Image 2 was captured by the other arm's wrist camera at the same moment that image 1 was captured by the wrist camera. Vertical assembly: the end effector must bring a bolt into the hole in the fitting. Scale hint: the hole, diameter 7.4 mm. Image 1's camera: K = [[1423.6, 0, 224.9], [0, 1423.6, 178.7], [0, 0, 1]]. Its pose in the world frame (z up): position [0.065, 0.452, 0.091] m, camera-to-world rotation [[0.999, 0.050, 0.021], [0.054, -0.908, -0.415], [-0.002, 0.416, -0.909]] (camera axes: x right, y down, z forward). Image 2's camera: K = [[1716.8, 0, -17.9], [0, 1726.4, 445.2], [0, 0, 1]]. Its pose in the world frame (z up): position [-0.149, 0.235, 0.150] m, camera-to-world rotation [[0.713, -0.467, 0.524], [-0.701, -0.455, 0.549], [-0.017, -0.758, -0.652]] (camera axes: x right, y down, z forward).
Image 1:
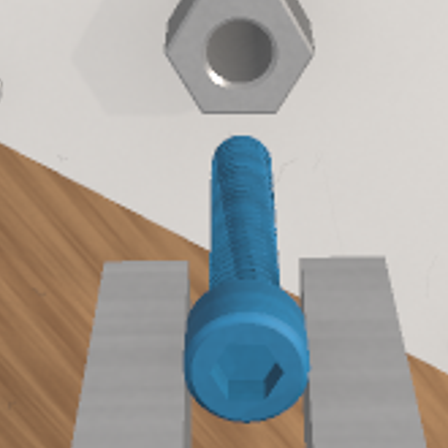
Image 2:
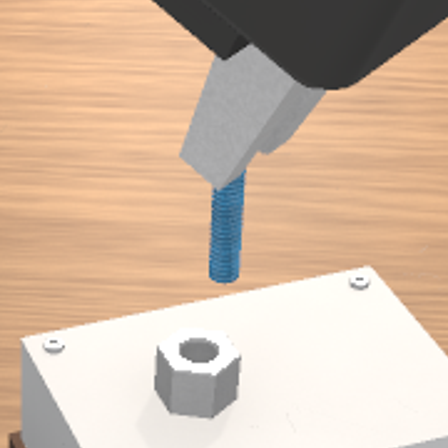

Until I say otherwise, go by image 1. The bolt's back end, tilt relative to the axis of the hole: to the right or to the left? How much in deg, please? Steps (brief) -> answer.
Tip at [241, 161]
30 mm back along its center line: [244, 301]
If it were straight, that would be at [244, 313]
The difference has a component of 0.5 px to the right
At about 12.54 px/mm, that's 0.5 / 12.54 = 0.0 mm
Its back end leans asin(0.0 / 30) = 0° that way
Final answer: 0°
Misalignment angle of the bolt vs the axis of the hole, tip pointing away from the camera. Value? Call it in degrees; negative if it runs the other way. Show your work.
Tip at [241, 161]
30 mm back along its center line: [244, 301]
If it were straight, that would be at [244, 313]
The difference has a component of 11.4 px nearer to the camera
At about 10.93 px/mm, that's 11.4 / 10.93 = 1.0 mm
Its back end leans asin(1.0 / 30) = 2° that way, so its tip points further from the camera
Final answer: 2
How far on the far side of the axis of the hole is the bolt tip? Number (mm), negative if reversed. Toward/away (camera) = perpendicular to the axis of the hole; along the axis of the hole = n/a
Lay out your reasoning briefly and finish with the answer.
Image 1: tip at [241, 161], hole at [239, 54]
Image 2: tip at [223, 275], hole at [198, 350]
Let g be the gap along the axis, d the offset away from image 1's camera, and s the offset to the right in image 1
s ≈ -0.1 mm
In image 1 it looks 10.6 mm out along the axis: 0.33 g + 0.94 d = 10.6
In image 2 it looks 14.3 mm out along the axis: 0.8 g - 0.33 d + 0.51 s = 14.3
Solving: g = 19.7 mm, d = 4.3 mm
Final answer: 4.3
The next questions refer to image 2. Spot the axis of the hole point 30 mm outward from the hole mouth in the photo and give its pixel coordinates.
[209, 221]
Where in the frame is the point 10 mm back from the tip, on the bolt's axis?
[226, 230]
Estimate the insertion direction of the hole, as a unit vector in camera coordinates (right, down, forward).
[0.02, 0.76, 0.65]
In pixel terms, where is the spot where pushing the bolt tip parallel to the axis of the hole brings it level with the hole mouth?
[216, 358]
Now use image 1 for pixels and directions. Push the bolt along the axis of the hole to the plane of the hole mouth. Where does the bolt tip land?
[239, 89]
